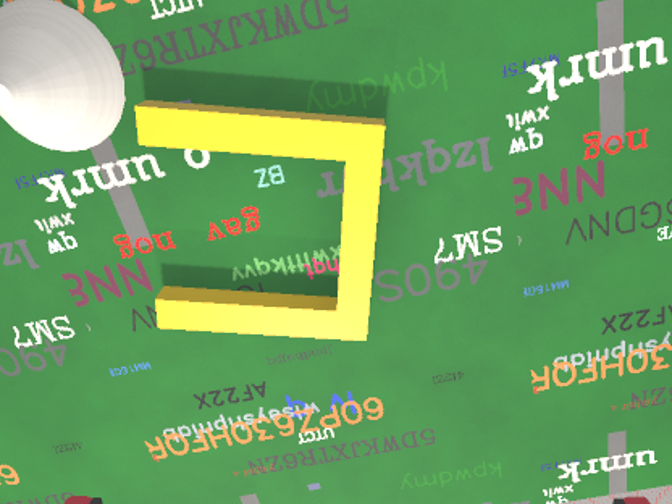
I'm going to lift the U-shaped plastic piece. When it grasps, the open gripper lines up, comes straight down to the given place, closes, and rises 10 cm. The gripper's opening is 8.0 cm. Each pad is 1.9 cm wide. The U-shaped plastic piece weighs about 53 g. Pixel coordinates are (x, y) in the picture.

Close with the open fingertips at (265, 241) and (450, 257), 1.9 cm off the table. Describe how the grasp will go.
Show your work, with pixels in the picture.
Way in: clear.
Between the pads: nothing. They close 0.4 cm short of it.
Answer: The fingers miss it, and close on air.
